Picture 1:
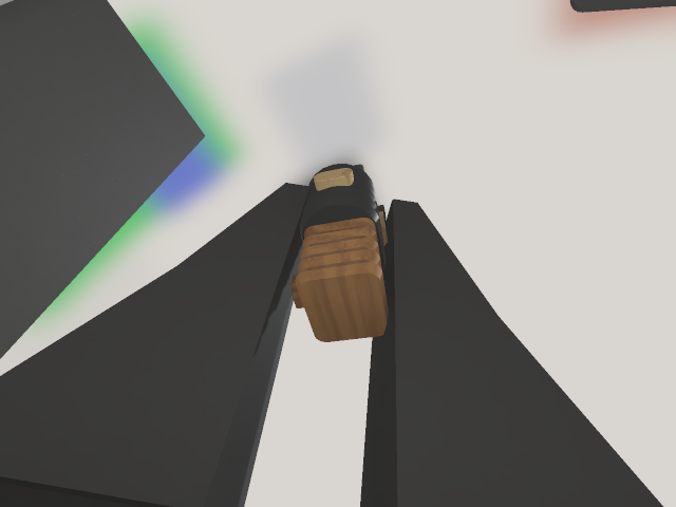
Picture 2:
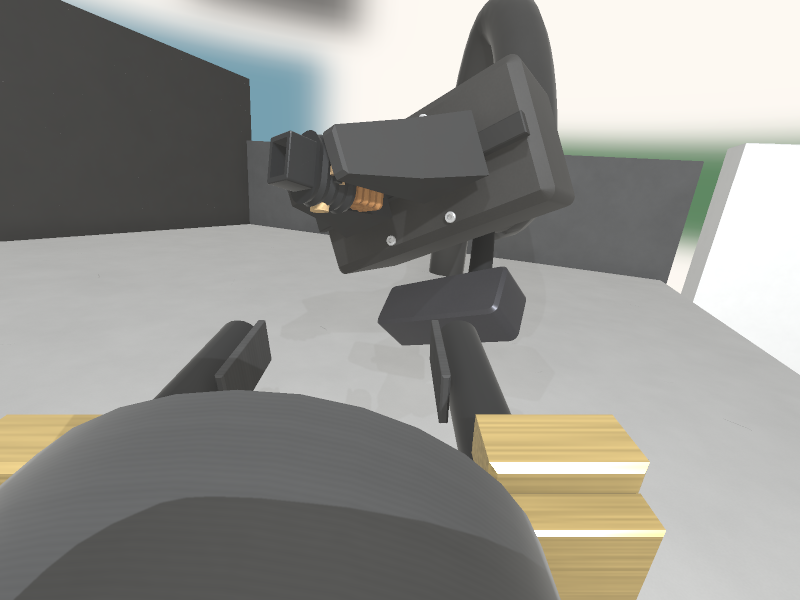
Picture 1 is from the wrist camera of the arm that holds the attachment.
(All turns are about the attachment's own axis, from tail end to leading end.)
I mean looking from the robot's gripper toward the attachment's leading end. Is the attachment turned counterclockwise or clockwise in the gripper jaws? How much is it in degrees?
18.1° counterclockwise
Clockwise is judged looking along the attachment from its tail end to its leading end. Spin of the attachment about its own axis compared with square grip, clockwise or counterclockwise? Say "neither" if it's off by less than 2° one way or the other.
counterclockwise
